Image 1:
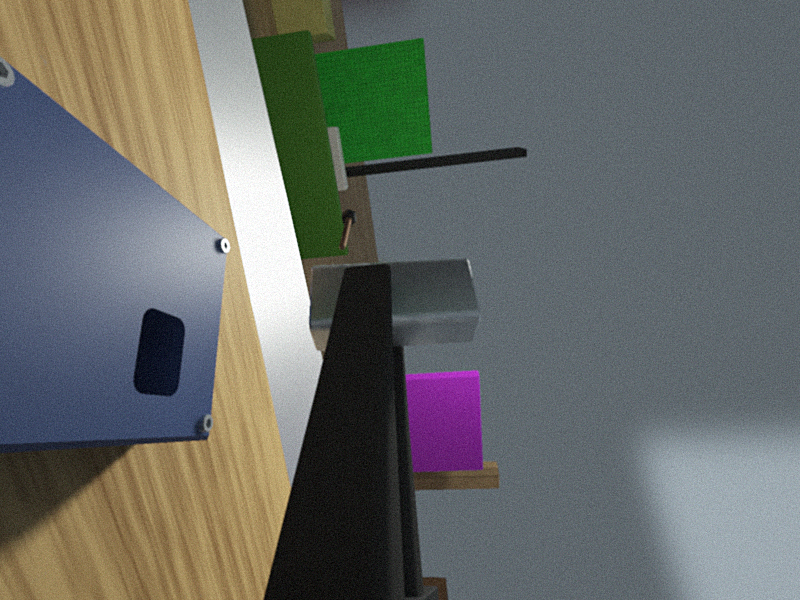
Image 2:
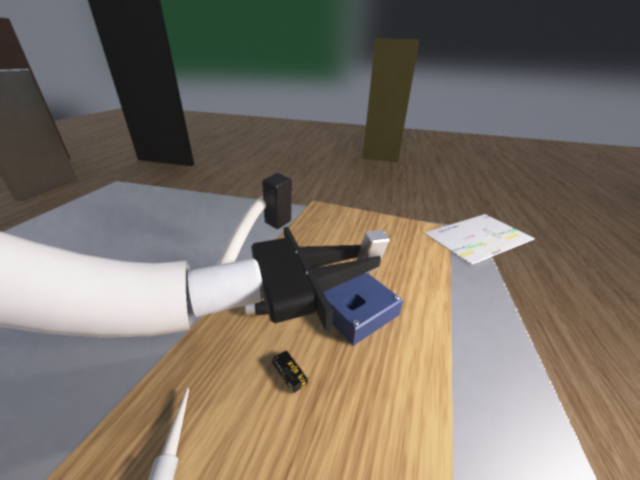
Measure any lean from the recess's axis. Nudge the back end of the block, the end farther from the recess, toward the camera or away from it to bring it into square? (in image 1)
Toward the camera
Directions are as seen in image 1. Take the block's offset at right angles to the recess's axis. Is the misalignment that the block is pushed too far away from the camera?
Yes
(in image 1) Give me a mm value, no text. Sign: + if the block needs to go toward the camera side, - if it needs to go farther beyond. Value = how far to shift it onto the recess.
3.3
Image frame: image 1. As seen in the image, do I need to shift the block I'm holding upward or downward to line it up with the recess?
downward
